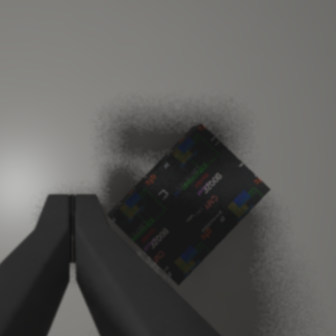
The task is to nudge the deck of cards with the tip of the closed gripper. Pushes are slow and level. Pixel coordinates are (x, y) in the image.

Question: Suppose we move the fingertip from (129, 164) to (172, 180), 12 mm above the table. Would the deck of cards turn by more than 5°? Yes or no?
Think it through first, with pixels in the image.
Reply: In the image, it goes mostly right.
The center of mass is at (185, 202).
The push's line passes above the center of mass.
Pushing right, above the center of mass, turns it clockwise.
Answer: Yes
